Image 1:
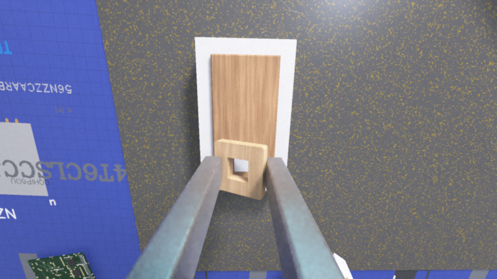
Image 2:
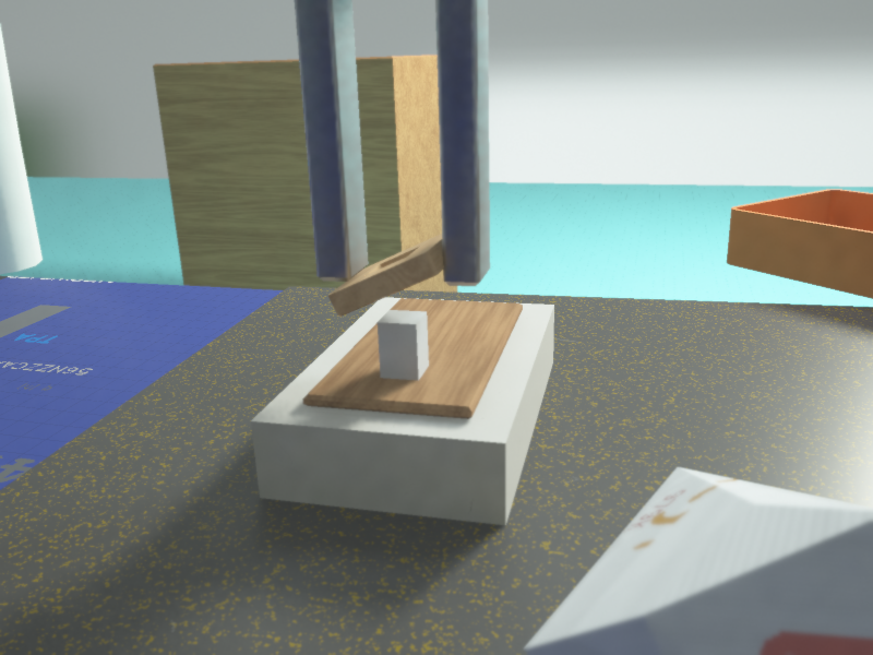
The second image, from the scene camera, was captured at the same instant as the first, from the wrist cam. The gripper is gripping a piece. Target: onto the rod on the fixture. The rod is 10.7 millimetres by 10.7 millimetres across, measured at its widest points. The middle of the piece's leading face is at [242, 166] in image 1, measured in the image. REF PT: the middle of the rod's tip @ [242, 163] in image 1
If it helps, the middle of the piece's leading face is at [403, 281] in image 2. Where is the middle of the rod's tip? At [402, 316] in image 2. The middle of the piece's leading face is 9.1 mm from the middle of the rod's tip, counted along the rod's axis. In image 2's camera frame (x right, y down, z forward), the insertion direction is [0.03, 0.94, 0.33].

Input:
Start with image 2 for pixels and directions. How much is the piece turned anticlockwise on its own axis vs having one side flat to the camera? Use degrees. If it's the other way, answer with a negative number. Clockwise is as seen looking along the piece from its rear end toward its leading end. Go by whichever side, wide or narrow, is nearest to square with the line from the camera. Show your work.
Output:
Across its leading end, its midline runs from [356, 302] to [452, 260]
Square to the camera, that would run from [353, 306] to [453, 257]
So it's rolled about 22° clockwise
=> -22

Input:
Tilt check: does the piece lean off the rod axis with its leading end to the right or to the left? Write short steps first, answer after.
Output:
Leading end at [403, 281]
10 mm back along its center line: [386, 247]
If it were straight, that would be at [401, 244]
The difference has a component of 15.1 px to the left
At about 3.82 px/mm, that's 15.1 / 3.82 = 4.0 mm
Its rear end leans asin(4.0 / 10) = 24° that way, so its leading end points to the right
=> right

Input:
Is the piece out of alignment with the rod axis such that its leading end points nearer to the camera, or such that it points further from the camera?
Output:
nearer
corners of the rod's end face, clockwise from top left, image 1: [234, 155], [251, 156], [251, 171], [234, 171]
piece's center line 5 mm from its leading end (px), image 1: [238, 169]
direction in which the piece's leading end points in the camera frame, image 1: [0.41, -0.20, 0.89]
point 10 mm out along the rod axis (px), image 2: [400, 280]
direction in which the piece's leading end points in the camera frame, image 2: [0.43, 0.88, 0.18]
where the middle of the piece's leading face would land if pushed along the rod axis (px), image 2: [404, 314]
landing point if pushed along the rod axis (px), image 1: [242, 160]
